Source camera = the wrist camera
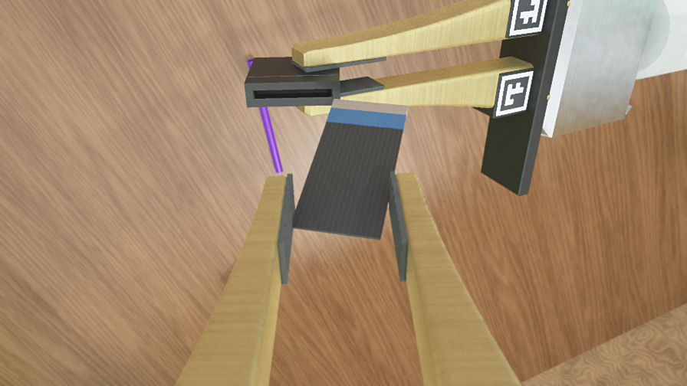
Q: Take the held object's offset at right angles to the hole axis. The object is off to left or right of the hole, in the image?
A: Right

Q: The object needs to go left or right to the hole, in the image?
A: Left

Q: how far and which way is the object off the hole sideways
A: 22 mm right

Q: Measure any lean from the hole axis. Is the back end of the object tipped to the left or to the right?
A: left

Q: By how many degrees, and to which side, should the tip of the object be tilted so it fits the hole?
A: 12° to the left

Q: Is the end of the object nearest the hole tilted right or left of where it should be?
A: right

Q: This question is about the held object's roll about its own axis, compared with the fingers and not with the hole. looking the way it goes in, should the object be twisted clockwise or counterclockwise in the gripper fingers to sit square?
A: clockwise

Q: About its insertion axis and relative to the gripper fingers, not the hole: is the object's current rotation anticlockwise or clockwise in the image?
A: anticlockwise

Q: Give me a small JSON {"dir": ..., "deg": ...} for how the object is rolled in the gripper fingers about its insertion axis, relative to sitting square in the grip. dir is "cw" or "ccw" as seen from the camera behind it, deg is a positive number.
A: {"dir": "ccw", "deg": 2}

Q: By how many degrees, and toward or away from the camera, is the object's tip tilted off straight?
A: 17 degrees, toward the camera.

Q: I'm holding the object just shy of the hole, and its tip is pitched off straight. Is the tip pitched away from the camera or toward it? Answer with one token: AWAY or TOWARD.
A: TOWARD
